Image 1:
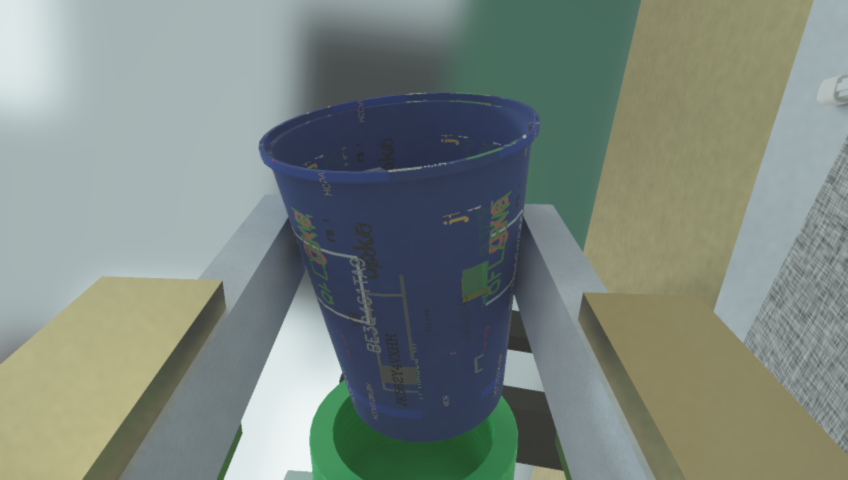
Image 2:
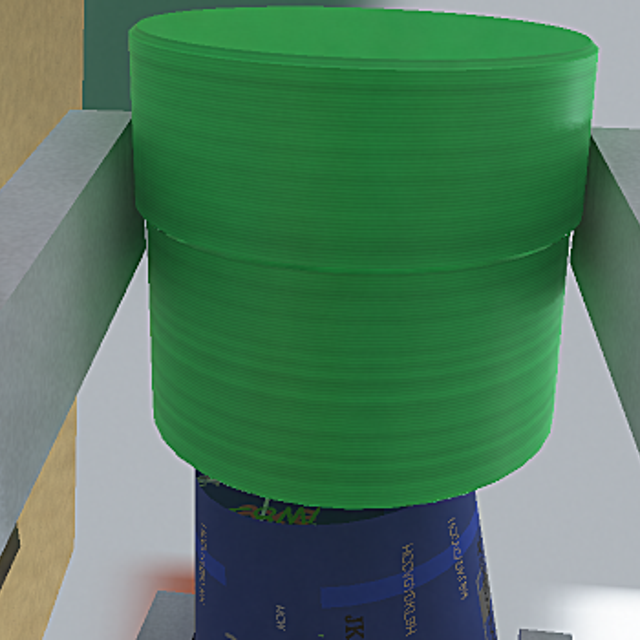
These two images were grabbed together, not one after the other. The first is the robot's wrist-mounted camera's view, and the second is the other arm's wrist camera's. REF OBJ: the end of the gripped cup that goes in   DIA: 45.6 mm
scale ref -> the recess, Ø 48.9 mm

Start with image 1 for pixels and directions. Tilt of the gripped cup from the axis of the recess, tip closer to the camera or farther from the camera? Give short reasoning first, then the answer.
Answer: If it were straight, the gripped cup would be seen about 50° from end-on
It's seen about 48° from end-on
Its tail end leans 50 - 48 = 2° closer to the camera, so its tip points farther from the camera
Answer: farther
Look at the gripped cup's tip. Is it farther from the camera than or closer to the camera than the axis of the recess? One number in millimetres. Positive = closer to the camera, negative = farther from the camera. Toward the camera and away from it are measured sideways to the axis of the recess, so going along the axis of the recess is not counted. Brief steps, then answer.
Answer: Image 1: tip at [426, 382], recess at [413, 423]
Image 2: tip at [332, 449], recess at [354, 395]
Let g be the gap along the axis, d the offset away from image 1's camera, and s the offset to the right in image 1
s ≈ 3.8 mm
In image 1 it looks 11.9 mm out along the axis: 0.72 g + 0.7 d - 0.01 s = 11.9
In image 2 it looks 8.8 mm out along the axis: 0.89 g - 0.46 d - 0.04 s = 8.8
Solving: g = 12.3 mm, d = 4.4 mm
Answer: -4.4
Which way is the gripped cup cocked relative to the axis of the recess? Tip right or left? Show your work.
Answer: Tip at [426, 382]
50 mm back along its center line: [411, 234]
If it were straight, that would be at [428, 230]
The difference has a component of 17.8 px left
At about 3.84 px/mm, that's 17.8 / 3.84 = 4.6 mm
Its tail end leans asin(4.6 / 50) = 5° that way, so its tip points right
Answer: right
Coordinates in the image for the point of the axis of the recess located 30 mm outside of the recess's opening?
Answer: [413, 342]
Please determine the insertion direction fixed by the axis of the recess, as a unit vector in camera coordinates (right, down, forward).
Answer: [-0.01, 0.90, 0.43]
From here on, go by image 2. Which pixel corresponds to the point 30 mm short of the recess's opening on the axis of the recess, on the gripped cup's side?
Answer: [349, 556]
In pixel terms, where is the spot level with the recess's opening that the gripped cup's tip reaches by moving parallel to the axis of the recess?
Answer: [334, 382]
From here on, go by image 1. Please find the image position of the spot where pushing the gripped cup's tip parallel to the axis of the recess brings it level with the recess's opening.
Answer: [426, 413]
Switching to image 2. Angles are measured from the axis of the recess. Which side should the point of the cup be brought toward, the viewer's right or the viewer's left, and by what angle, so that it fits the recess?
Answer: The viewer's right, 5°
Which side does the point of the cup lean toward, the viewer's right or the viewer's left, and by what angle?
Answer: The viewer's left, 5°
